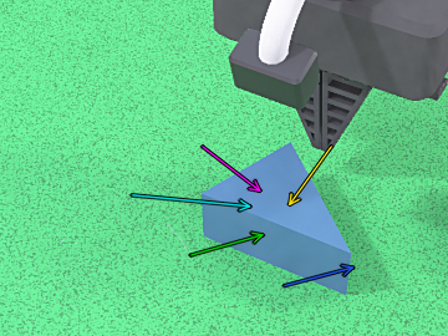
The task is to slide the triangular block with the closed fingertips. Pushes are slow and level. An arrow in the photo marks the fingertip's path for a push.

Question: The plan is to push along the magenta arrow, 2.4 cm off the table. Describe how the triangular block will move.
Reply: It slides along with almost no turn.
